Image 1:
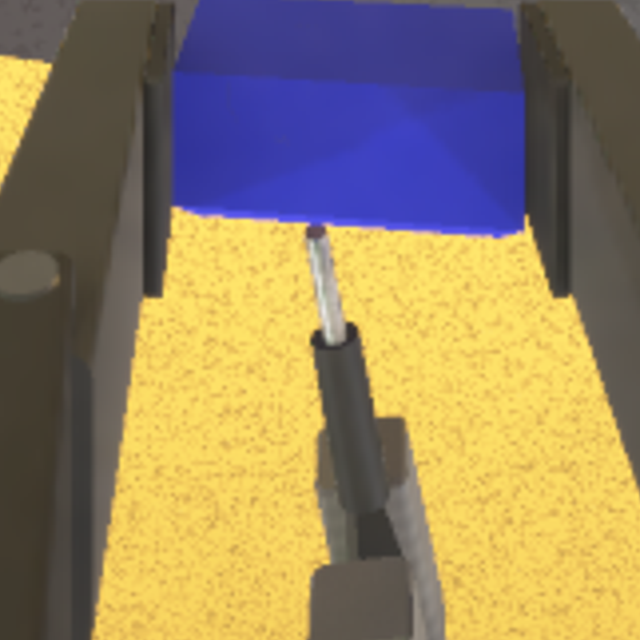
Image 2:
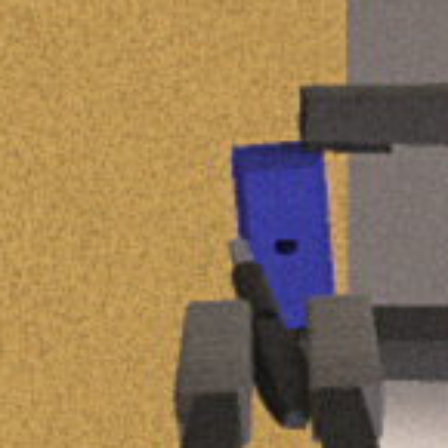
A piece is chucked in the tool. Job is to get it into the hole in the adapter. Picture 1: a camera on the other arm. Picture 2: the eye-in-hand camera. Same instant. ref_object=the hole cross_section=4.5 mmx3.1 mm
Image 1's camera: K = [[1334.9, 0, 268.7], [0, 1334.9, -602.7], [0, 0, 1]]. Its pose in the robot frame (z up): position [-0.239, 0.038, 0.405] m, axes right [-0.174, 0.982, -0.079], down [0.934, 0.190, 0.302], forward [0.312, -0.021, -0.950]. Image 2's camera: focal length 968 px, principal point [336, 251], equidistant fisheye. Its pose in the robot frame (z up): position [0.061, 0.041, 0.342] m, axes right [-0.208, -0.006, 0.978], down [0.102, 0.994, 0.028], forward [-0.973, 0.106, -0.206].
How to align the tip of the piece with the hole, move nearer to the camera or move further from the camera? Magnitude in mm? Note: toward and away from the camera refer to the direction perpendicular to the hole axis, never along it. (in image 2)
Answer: 4.0 mm further
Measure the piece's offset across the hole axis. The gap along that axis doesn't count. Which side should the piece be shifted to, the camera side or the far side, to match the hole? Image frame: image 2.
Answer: The far side, 4.0 mm.
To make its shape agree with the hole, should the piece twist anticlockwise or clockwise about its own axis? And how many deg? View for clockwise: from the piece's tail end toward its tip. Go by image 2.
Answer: Hard to tell from this view: probably between 9° anticlockwise and 44° anticlockwise. A closer look or another angle would help.
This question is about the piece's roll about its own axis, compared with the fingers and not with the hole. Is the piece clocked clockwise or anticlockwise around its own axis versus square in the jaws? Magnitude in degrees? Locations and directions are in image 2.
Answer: Can't tell exactly from this view: somewhere between 30° clockwise and 5° anticlockwise. A closer look or another angle would help.
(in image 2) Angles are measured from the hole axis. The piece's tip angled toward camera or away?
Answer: toward
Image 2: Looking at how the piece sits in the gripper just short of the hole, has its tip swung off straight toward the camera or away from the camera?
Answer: Its tip has swung 12° toward the camera.
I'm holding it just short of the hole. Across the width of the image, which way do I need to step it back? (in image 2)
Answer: To the right.
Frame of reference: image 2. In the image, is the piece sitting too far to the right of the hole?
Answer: No
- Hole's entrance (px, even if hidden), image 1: [349, 187]
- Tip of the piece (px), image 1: [315, 231]
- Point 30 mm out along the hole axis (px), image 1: [349, 464]
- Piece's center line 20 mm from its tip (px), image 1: [350, 422]
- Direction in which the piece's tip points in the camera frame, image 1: [-0.19, -0.97, 0.15]
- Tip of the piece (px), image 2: [237, 245]
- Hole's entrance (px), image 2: [285, 246]
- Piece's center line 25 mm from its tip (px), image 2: [262, 318]
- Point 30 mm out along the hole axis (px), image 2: [293, 300]
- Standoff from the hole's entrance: 10.6 mm
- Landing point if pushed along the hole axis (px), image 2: [238, 229]
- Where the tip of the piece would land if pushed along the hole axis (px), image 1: [315, 139]
